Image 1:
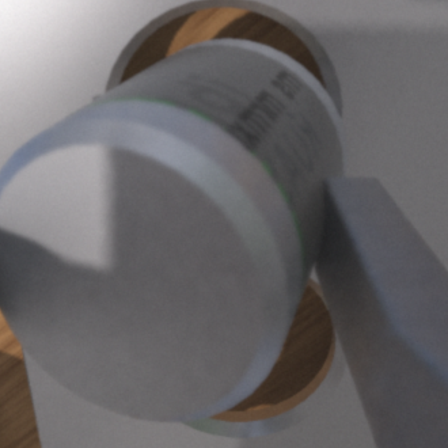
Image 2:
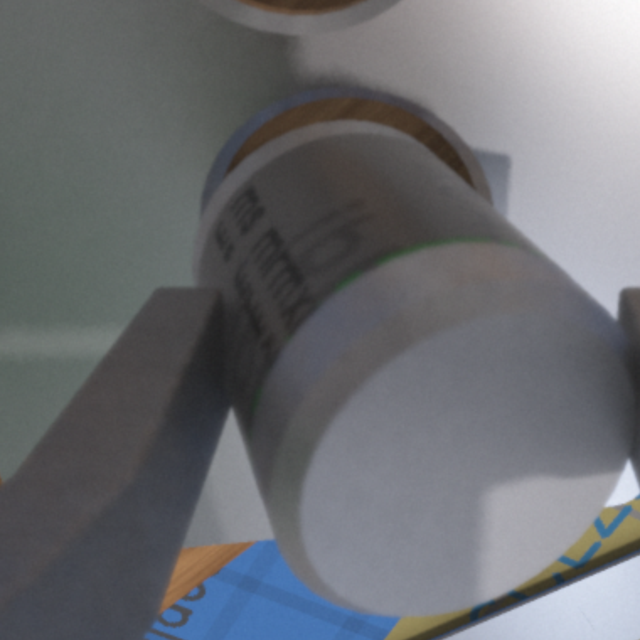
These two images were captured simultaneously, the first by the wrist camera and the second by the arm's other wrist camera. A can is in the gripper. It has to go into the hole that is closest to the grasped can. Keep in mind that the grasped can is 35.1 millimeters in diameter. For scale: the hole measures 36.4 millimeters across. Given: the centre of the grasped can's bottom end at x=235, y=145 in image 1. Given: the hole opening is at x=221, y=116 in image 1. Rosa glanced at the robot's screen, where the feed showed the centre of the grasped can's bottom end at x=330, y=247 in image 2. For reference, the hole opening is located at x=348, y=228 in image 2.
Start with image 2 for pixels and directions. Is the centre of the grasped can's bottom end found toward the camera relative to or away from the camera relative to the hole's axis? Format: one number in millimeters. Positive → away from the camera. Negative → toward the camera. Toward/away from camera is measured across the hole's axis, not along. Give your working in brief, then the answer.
Image 2: leading end at x=330, y=247, hole at x=348, y=228
Image 1: leading end at x=235, y=145, hole at x=221, y=116
Let g be the gap along the axis, d the offset away from image 2's camera, and s the offset to the right in image 2
s ≈ -2.0 mm
In image 2 it looks 2.5 mm out along the axis: 0.44 g + 0.9 d + 0.02 s = 2.5
In image 1 it looks 4.9 mm out along the axis: 0.33 g - 0.89 d - 0.3 s = 4.9
Solving: g = 8.9 mm, d = -1.5 mm
Final answer: -1.5
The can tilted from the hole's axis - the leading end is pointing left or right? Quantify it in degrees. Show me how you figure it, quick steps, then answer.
Leading end at x=330, y=247
30 mm back along its center line: x=416, y=378
If it were straight, that would be at x=309, y=388
The difference has a component of 105.2 px right
At about 10.26 px/mm, that's 105.2 / 10.26 = 10.3 mm
Its rear end leans asin(10.3 / 30) = 20° that way, so its leading end points left
Final answer: left, 20 degrees
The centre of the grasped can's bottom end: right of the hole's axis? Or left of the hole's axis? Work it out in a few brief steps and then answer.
Leading end at x=330, y=247, hole at x=348, y=228
Gap along the axis ≈ 9.0 mm
Pushed straight in, it lands at x=334, y=217
Its miss has a component of 14.9 px left
Scale that way ≈ 7.34 px/mm
Offset = 14.9 / 7.34 = 2.0 mm
Final answer: left
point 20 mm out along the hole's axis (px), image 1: x=229, y=161
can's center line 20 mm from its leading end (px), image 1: x=194, y=194
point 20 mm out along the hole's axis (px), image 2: x=340, y=303
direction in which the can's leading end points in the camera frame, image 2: [-0.37, -0.39, 0.84]
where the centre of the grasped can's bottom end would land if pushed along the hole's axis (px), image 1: x=232, y=126
